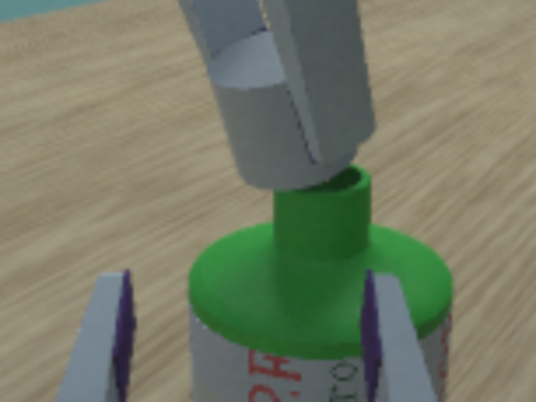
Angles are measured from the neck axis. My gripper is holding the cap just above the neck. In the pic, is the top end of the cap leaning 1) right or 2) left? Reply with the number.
2
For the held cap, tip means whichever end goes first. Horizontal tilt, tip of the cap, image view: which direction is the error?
Right
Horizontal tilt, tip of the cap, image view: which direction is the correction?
Left
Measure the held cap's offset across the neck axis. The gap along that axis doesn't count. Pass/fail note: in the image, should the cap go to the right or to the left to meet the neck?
To the right
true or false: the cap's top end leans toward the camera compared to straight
true
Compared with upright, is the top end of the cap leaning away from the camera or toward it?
toward
